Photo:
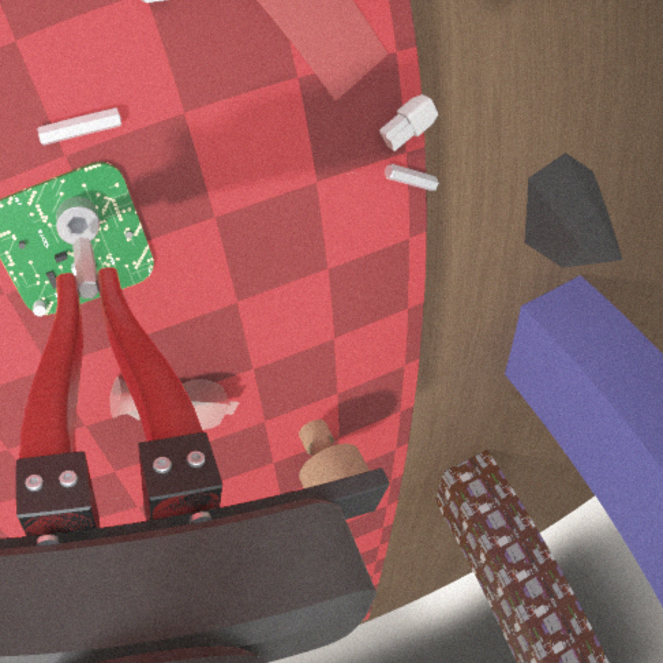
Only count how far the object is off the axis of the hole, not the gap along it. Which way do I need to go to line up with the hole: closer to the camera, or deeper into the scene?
Closer to the camera.

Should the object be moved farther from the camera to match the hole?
No

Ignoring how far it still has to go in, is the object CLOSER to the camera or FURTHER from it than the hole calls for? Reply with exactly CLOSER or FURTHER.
FURTHER

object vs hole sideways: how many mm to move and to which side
1 mm, left

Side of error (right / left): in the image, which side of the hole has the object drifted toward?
Right
